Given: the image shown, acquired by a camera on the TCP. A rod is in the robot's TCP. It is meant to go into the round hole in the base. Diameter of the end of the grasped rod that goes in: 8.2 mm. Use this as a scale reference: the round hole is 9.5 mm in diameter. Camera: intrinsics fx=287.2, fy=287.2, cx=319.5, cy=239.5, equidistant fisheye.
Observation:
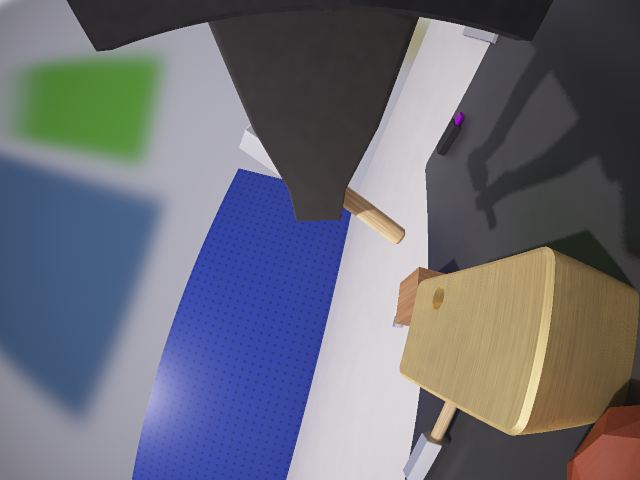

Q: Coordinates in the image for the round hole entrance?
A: x=438, y=298
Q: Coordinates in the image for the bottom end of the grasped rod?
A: x=401, y=238
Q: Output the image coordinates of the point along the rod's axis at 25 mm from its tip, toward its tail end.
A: x=354, y=203
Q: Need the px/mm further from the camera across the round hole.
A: 1.1
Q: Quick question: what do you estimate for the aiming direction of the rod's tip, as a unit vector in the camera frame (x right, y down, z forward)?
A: [0.81, 0.59, 0.04]
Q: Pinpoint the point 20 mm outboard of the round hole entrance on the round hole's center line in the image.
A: x=393, y=286
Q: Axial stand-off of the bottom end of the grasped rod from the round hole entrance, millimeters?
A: 17.7 mm
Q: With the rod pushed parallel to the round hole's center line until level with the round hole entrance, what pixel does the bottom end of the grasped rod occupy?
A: x=436, y=249
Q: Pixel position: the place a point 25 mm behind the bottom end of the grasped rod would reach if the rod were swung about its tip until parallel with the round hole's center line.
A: x=345, y=222
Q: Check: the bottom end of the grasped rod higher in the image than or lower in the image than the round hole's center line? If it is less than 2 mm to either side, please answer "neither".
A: Higher
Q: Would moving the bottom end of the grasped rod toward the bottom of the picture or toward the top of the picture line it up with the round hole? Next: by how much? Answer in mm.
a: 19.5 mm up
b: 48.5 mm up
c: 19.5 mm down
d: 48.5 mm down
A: c
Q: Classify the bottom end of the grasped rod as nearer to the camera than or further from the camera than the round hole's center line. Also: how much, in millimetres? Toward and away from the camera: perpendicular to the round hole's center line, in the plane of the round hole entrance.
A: Further, 14.4 mm
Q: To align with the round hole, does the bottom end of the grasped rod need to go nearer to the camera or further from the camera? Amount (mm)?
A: Nearer, 14.4 mm
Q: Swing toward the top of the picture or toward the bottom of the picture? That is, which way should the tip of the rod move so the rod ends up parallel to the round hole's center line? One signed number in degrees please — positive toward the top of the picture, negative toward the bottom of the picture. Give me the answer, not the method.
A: 20.3
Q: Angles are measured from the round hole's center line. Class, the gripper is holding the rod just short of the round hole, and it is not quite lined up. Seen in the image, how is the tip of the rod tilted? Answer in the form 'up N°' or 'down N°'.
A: down 20.3°
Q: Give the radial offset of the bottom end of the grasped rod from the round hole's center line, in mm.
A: 24.3 mm
